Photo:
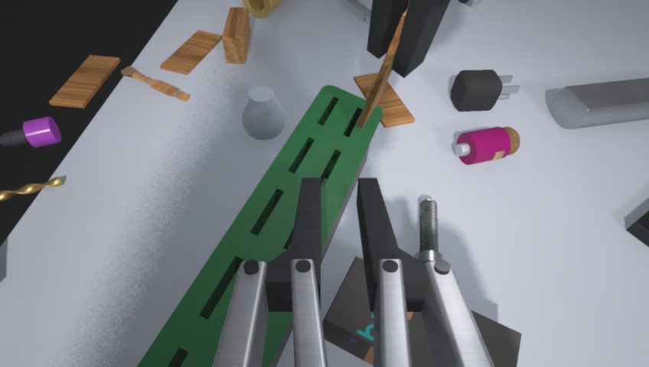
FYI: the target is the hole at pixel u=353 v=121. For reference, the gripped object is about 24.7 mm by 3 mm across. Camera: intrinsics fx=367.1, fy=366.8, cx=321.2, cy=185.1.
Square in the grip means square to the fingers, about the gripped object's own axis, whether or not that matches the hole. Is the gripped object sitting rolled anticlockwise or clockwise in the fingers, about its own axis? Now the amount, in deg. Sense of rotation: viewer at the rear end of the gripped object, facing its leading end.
19 degrees anticlockwise
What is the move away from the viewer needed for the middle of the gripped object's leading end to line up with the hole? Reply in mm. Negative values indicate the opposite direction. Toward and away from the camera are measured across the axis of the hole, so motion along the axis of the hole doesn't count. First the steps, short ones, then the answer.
Leading end at [367, 115], hole at [353, 121]
Gap along the axis ≈ 3.8 mm
Pushed straight in, it lands at [364, 120]
Its miss has a component of 5.7 px away from the viewer
Scale that way ≈ 1.23 px/mm
Offset = 5.7 / 1.23 = 4.6 mm
Answer: -4.6
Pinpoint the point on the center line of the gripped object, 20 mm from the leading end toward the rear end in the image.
[379, 86]
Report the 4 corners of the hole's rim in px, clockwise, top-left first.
[357, 106], [363, 109], [348, 137], [342, 134]
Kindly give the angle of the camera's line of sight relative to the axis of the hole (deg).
48
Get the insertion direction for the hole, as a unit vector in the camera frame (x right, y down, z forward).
[-0.21, 0.57, 0.80]
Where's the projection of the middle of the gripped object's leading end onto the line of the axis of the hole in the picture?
[355, 116]
